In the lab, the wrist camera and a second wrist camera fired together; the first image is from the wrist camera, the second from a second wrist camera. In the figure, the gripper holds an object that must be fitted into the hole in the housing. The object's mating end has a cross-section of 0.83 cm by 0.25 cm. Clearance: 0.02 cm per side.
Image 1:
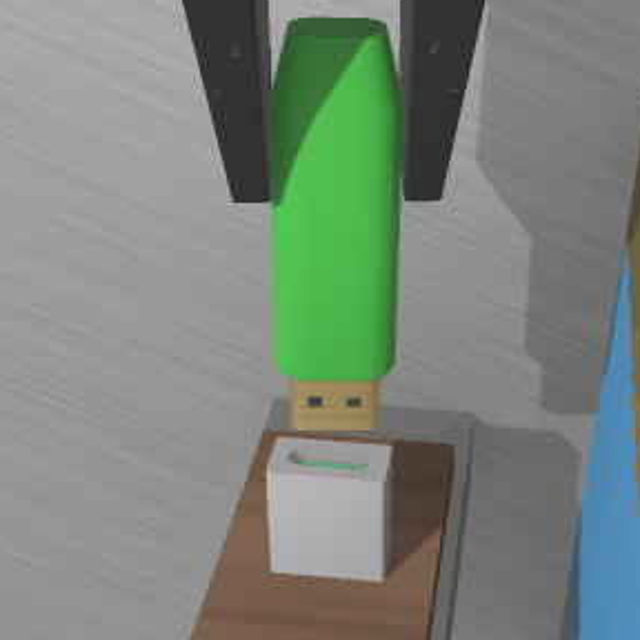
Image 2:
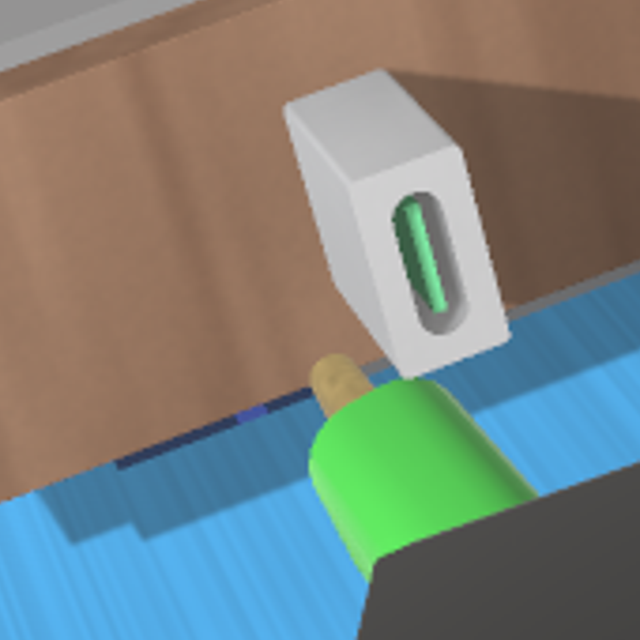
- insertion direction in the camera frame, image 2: [-0.27, -0.41, 0.87]
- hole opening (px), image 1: [329, 458]
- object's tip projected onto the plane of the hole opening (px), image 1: [335, 506]
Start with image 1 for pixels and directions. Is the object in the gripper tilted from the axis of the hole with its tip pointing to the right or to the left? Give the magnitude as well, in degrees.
1° left
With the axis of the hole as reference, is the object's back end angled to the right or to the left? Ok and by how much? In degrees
1° right
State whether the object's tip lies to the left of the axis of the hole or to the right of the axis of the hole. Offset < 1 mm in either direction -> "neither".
neither
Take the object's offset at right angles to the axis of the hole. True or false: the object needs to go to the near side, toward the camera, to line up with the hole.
False
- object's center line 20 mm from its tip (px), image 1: [335, 229]
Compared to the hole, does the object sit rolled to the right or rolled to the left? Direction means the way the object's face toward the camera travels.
right
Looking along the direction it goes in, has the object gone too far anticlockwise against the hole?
Yes
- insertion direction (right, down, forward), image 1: [0.00, 0.85, 0.53]
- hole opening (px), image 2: [430, 264]
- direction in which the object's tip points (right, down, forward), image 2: [-0.31, -0.40, 0.86]
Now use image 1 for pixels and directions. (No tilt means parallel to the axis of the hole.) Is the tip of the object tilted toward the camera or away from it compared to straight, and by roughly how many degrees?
Toward the camera, 2°
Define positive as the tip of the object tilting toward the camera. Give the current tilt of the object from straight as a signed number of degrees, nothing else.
2
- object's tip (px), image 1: [334, 426]
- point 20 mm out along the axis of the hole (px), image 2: [561, 421]
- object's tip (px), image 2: [354, 418]
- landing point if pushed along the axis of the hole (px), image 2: [304, 344]
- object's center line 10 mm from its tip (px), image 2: [423, 506]
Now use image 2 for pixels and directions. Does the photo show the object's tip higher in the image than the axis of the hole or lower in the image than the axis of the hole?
lower
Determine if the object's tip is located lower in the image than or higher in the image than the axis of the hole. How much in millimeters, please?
4 mm lower
